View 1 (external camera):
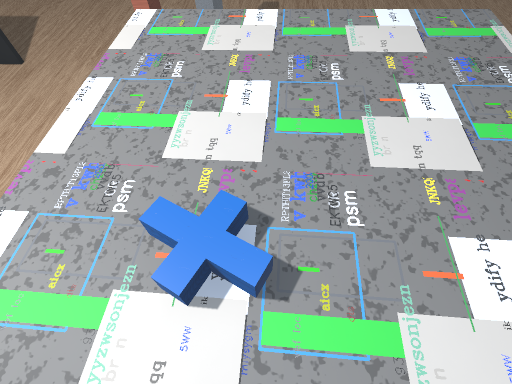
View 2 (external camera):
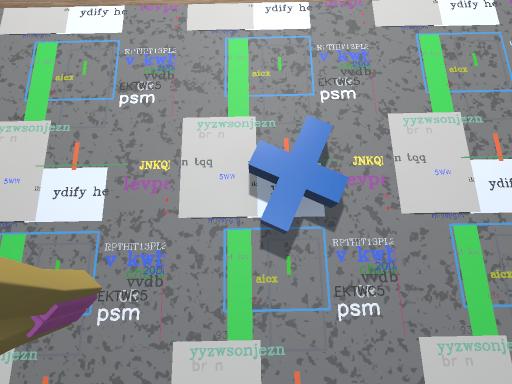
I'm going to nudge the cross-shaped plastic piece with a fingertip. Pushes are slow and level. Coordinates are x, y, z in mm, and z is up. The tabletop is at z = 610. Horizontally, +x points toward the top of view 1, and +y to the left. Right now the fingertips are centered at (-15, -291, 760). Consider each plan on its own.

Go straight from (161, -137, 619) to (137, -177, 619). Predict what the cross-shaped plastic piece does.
It slides along with almost no turn.

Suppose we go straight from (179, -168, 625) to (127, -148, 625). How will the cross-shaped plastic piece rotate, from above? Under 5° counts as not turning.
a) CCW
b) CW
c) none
a

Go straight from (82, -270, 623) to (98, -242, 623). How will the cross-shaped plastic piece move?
It slides along with almost no turn.

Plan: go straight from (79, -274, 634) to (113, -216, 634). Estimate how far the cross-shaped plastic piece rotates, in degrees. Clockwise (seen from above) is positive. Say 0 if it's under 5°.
0

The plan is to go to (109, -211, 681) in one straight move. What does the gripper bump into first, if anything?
Nothing
